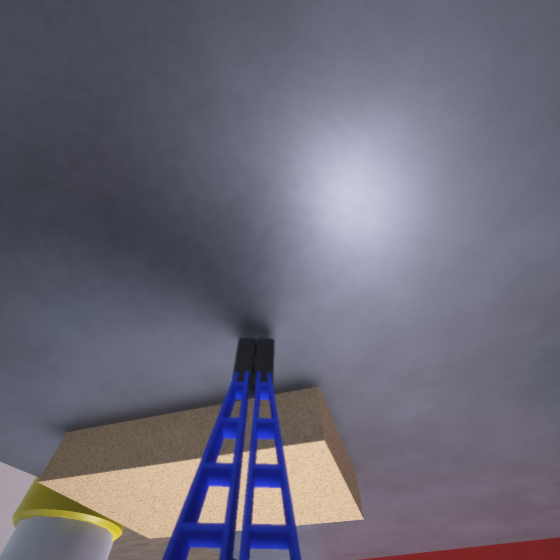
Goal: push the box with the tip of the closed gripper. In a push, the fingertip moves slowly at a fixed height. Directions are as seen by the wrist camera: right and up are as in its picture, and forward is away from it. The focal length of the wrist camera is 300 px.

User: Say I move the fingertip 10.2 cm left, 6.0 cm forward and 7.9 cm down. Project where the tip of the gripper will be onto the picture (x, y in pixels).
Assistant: [108, 444]

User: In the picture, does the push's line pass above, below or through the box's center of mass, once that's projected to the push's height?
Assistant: Above it

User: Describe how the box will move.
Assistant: It slides, and turns counterclockwise by about 10° (seen from above).
